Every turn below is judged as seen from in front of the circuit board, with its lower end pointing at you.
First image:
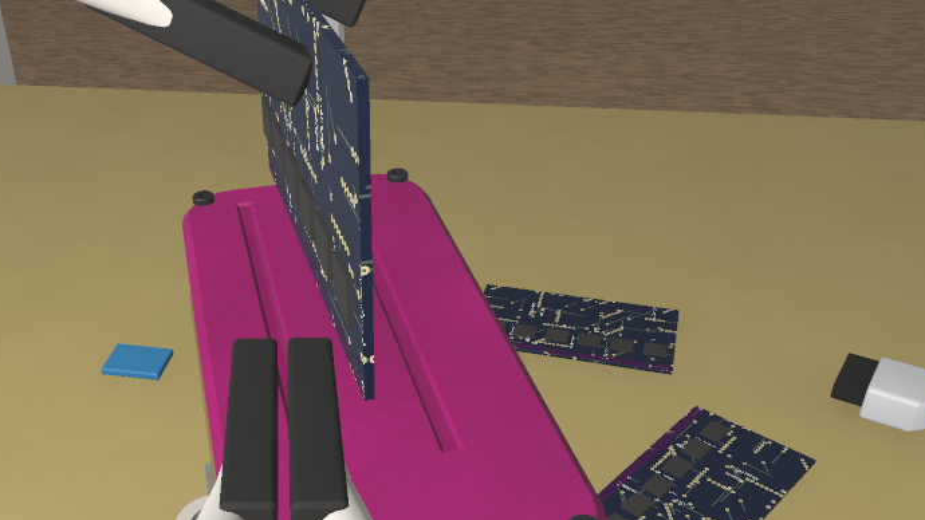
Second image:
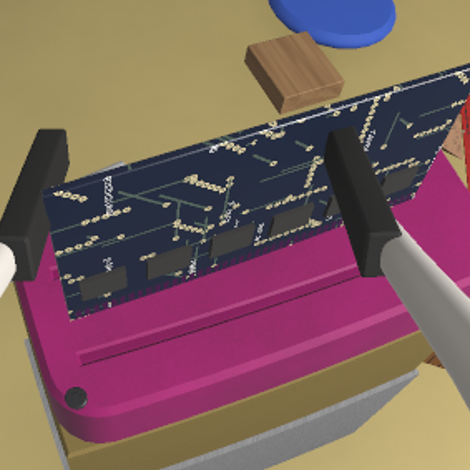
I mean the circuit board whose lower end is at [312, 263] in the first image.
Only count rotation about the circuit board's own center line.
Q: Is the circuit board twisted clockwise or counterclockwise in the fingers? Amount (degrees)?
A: Clockwise, 22°
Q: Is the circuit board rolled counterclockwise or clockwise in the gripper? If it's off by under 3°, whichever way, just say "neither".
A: Clockwise
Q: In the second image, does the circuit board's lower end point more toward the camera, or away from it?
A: Away
